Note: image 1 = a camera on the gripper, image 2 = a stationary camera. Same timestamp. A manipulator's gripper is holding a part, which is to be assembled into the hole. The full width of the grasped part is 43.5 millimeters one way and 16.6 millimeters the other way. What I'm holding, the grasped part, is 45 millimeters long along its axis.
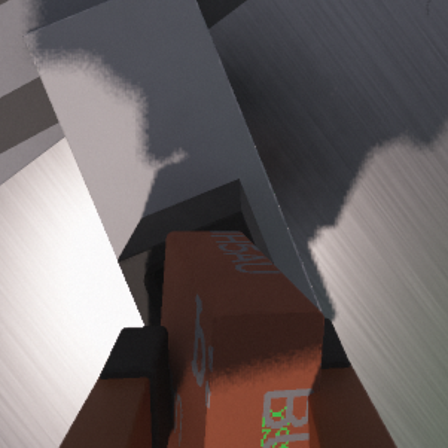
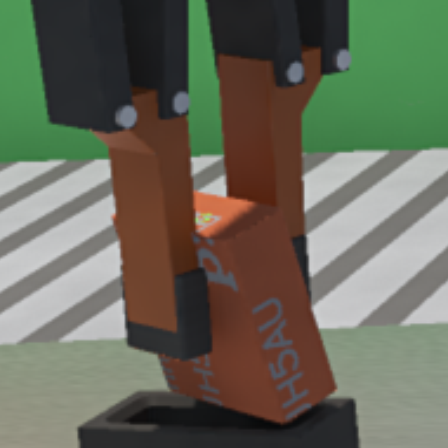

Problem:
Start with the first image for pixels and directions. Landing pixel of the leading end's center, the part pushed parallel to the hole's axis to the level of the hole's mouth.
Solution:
[200, 325]

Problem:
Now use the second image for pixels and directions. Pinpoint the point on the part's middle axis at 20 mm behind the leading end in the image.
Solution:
[226, 311]

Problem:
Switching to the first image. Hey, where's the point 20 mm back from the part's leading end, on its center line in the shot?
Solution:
[221, 379]

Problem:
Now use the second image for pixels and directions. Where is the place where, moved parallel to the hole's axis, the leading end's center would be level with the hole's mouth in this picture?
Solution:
[253, 409]

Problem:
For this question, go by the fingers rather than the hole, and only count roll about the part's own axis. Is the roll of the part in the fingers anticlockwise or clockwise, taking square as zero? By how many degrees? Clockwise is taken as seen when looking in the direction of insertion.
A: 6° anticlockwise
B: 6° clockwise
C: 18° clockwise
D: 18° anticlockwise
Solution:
B

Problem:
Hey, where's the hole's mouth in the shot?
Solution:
[215, 412]

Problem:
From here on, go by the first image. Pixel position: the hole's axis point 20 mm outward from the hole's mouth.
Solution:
[227, 402]

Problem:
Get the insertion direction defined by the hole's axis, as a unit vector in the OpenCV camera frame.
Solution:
[-0.02, -0.05, 1.00]

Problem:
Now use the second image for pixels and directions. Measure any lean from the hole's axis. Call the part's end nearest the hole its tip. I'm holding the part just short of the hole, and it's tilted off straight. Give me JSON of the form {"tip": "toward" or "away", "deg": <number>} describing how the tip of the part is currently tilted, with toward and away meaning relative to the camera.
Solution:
{"tip": "away", "deg": 9}

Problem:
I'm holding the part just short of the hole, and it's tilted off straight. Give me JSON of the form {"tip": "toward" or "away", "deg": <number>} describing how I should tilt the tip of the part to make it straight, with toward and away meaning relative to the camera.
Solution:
{"tip": "toward", "deg": 9}

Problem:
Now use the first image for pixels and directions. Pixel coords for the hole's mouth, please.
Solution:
[227, 353]

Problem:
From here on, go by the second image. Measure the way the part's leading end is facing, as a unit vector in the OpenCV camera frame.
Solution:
[0.28, 0.90, 0.34]

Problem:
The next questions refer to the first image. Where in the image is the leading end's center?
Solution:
[199, 334]

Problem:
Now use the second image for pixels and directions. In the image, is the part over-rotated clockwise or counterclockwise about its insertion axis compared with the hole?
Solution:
clockwise

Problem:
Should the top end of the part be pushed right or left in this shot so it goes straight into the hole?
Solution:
Right.

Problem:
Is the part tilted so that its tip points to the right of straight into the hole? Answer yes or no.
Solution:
yes

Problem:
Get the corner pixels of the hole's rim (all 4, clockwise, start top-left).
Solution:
[110, 420], [147, 397], [322, 403], [288, 427]

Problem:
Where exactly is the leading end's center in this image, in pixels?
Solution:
[251, 389]

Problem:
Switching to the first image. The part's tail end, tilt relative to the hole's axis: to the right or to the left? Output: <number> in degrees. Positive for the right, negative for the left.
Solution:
14

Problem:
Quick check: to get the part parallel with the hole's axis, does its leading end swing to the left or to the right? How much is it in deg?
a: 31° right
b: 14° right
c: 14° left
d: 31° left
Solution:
b
